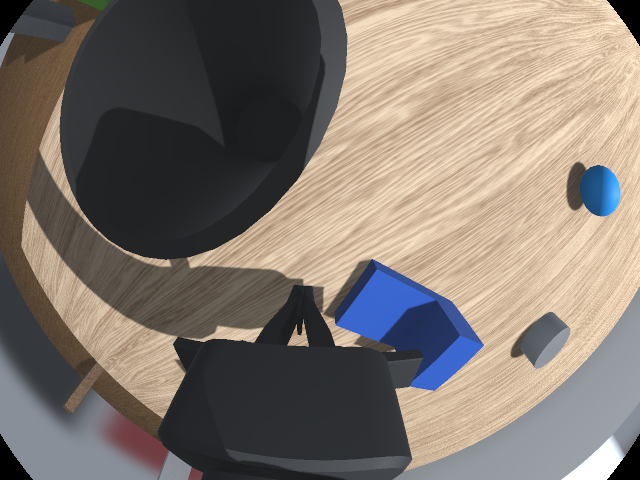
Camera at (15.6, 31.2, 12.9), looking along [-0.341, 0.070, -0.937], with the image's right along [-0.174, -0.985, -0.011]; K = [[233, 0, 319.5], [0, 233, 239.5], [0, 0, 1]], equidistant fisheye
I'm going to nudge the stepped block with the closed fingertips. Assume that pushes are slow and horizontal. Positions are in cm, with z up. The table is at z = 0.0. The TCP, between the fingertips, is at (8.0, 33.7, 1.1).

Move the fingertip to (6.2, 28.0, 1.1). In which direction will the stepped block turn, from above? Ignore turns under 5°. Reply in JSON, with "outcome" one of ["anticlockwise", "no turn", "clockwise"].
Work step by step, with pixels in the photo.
The push goes from (303, 294) to (396, 303).
In the photo, it goes mostly right.
The center of mass is at (417, 329). Projected to the push's height, it's at (413, 322).
The push's line passes above the center of mass.
Pushing right, above the center of mass, turns it clockwise.
Answer: {"outcome": "clockwise"}

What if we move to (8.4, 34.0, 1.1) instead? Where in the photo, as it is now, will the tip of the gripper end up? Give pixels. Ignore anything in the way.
(297, 288)
